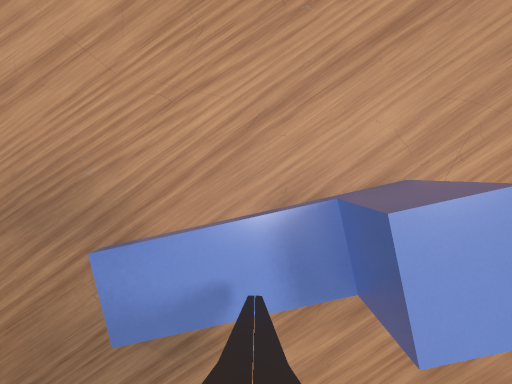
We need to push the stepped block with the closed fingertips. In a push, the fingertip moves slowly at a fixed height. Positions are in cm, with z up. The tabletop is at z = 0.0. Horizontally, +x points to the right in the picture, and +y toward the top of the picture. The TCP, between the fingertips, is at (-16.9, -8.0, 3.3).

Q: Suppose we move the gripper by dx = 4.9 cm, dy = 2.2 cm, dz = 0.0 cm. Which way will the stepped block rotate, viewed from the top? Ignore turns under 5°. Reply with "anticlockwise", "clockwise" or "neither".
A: neither

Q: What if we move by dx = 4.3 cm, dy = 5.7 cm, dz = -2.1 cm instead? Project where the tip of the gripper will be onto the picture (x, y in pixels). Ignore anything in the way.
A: (365, 143)

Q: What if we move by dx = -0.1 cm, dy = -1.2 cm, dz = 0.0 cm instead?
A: (251, 340)
